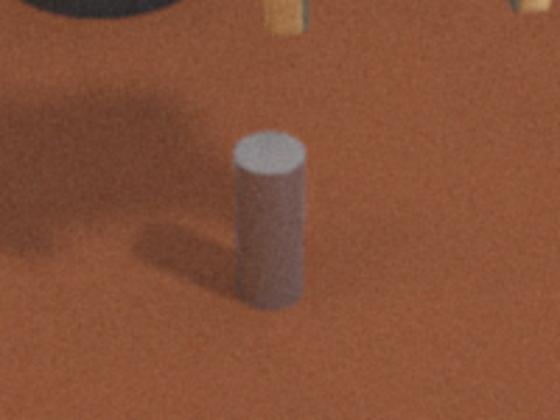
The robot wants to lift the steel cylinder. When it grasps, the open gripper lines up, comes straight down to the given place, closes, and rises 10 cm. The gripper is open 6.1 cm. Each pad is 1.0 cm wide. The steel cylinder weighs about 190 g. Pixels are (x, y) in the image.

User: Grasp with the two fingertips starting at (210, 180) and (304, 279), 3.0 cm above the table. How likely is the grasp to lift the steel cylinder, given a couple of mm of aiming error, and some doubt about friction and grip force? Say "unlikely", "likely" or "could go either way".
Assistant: could go either way
